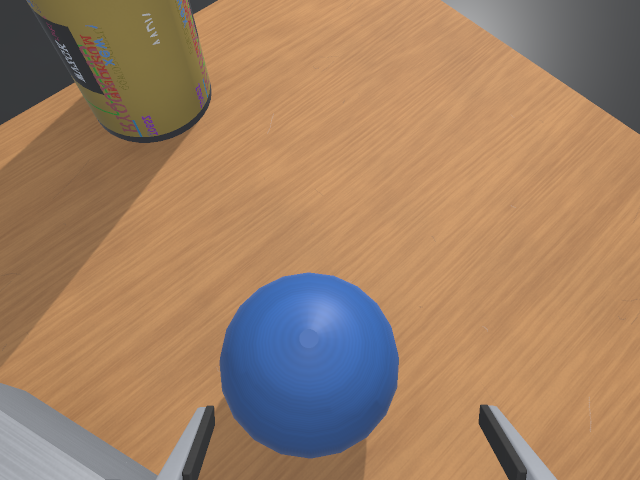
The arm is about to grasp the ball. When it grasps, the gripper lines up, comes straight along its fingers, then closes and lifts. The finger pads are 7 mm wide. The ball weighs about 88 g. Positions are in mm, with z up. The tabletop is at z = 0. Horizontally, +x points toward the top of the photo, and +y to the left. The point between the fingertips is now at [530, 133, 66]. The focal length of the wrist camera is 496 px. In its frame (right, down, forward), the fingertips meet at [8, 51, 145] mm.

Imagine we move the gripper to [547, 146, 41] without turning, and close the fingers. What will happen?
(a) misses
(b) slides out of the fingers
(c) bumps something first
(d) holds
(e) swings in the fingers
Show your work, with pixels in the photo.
Open fingertips: [194, 370] and [412, 369]
Their height above the table: 41 mm
Way in: clear.
The fingers overlap it by 24 mm from their tips.
Width at the pads: 61 mm
Once gripped, the pads press on it about 15° from head-on.
Weight: about 88 g
Center of mass: [309, 361]
The pads can hold that.
Answer: d
